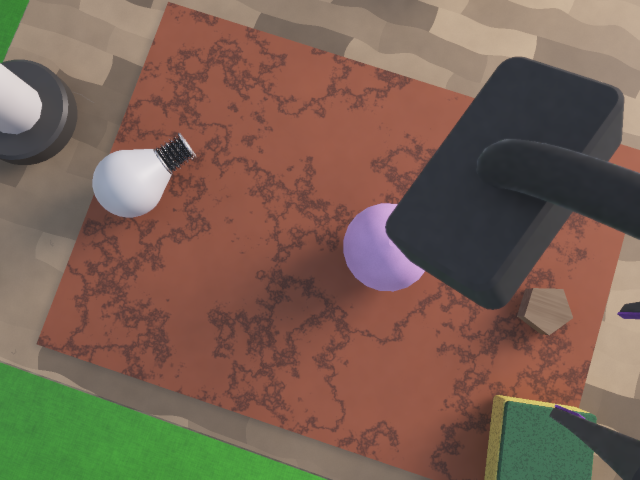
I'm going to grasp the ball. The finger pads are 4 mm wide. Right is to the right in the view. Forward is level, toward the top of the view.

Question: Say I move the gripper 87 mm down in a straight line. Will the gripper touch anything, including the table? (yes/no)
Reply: no
